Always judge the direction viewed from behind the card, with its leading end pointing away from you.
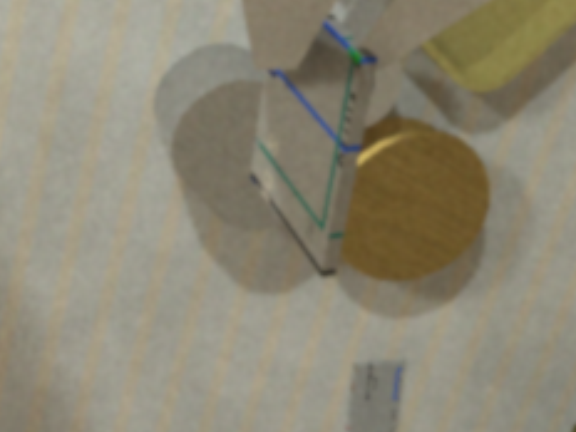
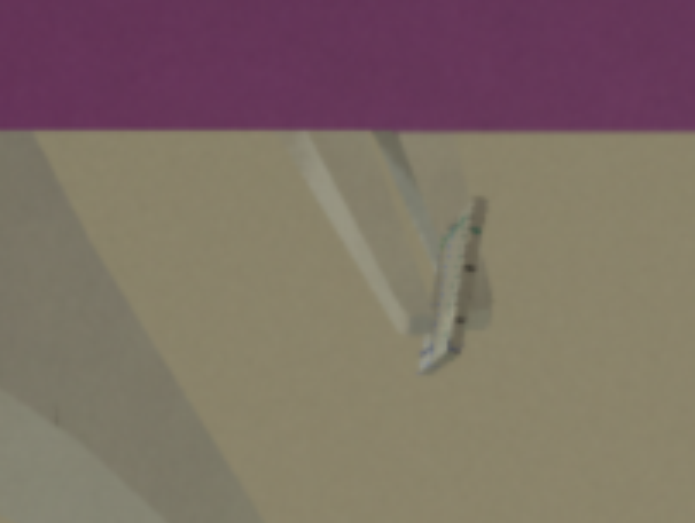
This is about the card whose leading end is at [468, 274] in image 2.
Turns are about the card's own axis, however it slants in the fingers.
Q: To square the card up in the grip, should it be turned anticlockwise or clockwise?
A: Clockwise
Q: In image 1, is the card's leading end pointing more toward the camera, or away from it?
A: Away
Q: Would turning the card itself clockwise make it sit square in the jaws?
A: Yes
